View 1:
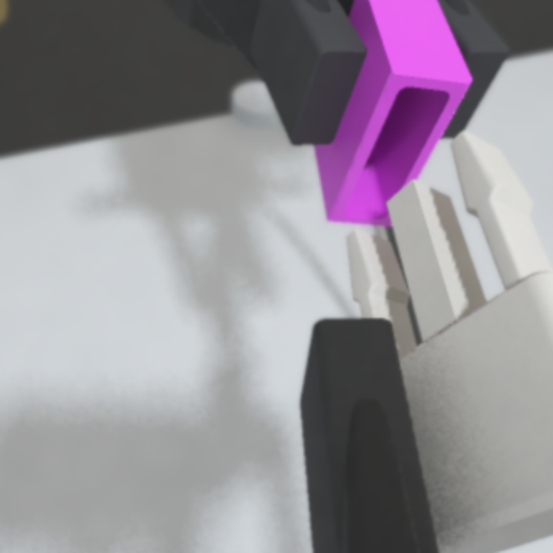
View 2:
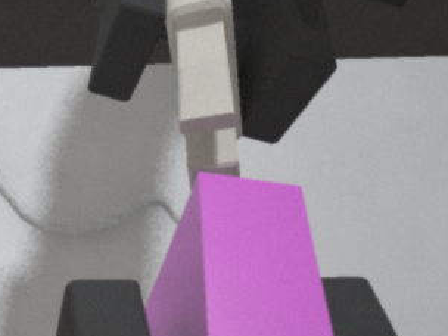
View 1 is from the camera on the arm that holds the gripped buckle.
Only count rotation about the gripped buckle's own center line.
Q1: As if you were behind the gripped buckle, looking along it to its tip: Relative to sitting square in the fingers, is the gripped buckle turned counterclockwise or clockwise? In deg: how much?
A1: Clockwise, 31.0°
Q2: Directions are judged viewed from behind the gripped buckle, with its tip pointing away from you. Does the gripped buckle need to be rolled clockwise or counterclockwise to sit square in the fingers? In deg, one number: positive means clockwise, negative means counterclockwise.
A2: -31.0
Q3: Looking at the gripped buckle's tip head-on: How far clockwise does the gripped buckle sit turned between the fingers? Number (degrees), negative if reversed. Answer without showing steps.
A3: -31.0
